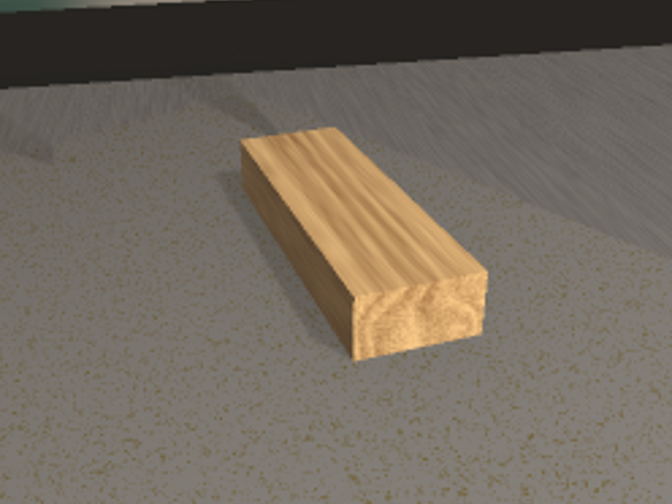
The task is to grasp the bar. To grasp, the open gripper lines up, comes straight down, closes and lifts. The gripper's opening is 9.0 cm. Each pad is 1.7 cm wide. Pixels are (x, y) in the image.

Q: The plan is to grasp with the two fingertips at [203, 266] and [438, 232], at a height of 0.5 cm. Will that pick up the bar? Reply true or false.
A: true
